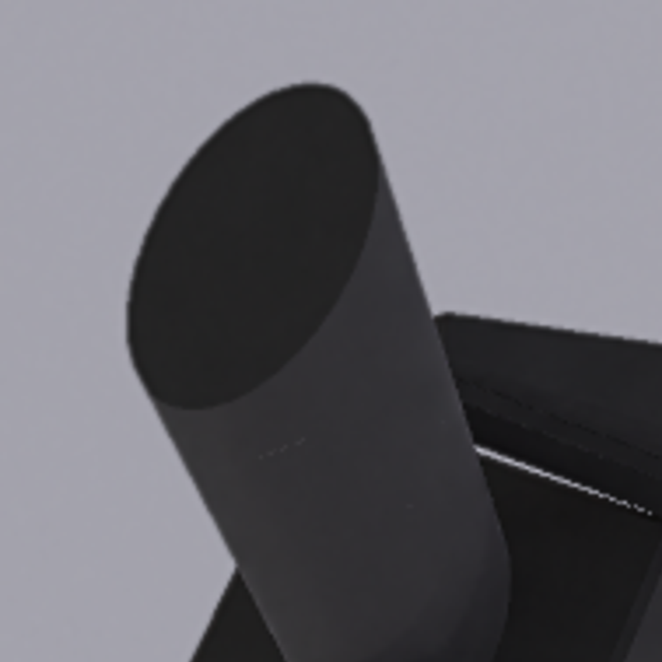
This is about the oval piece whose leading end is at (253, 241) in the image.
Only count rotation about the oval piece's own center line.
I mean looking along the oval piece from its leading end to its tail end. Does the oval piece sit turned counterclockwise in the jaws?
no
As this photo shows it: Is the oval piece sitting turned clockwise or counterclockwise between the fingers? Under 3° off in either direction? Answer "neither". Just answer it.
clockwise
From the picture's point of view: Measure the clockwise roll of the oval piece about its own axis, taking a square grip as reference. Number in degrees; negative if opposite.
+9.3
